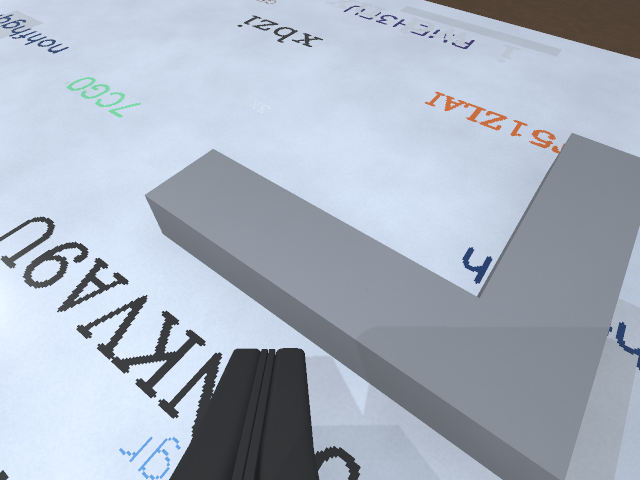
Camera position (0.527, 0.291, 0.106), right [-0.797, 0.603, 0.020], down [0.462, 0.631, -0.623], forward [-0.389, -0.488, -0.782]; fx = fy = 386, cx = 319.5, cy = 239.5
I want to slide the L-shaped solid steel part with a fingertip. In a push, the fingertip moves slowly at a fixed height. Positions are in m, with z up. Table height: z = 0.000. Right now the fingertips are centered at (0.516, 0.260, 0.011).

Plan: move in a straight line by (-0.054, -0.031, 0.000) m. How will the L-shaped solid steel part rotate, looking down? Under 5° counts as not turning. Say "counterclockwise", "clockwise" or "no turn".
clockwise

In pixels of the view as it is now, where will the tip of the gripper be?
(355, 209)
